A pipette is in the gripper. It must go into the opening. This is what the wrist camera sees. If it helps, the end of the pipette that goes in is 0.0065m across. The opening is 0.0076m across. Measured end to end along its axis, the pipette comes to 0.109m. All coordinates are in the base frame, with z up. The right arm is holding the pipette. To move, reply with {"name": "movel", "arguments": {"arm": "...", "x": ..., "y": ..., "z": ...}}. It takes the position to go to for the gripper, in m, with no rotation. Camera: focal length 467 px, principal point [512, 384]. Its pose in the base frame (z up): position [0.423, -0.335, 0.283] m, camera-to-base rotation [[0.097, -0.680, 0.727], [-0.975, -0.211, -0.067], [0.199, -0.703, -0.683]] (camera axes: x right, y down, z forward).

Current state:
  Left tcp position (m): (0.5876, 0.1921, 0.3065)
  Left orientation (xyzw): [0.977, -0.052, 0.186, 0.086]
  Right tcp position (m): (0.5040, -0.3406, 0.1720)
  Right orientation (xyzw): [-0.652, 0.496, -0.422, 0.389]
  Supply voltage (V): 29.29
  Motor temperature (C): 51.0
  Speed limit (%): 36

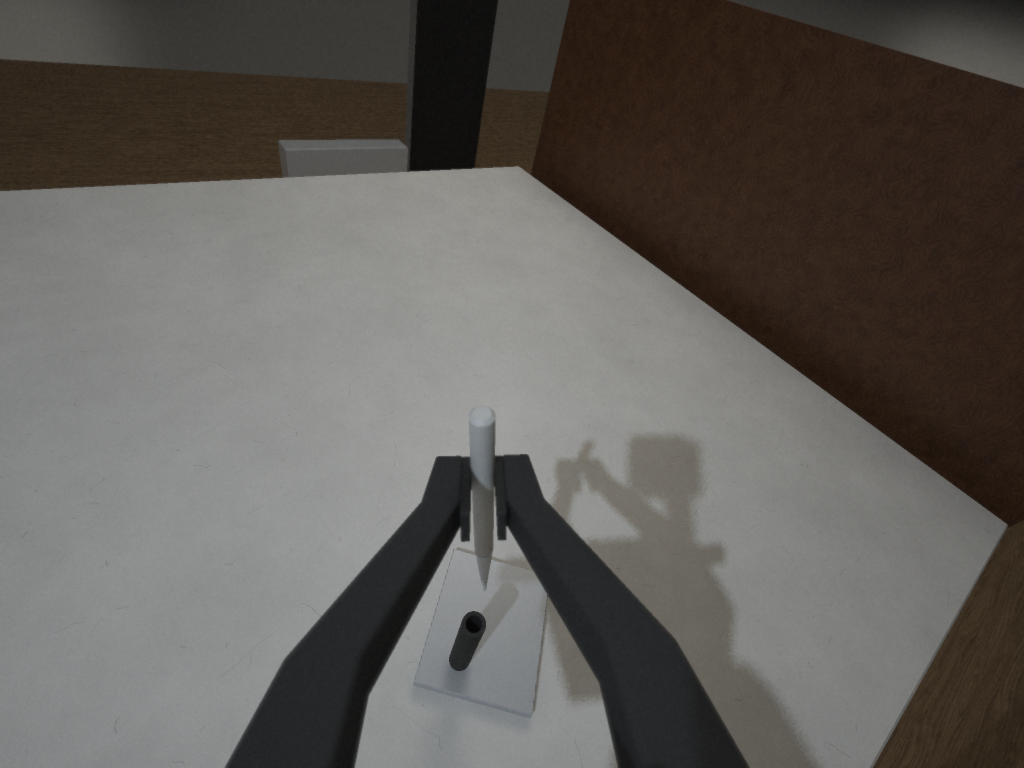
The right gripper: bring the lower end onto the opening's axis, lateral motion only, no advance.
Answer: {"name": "movel", "arguments": {"arm": "right", "x": 0.5011, "y": -0.3412, "z": 0.1720}}

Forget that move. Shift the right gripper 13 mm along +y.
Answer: {"name": "movel", "arguments": {"arm": "right", "x": 0.5040, "y": -0.3276, "z": 0.1720}}
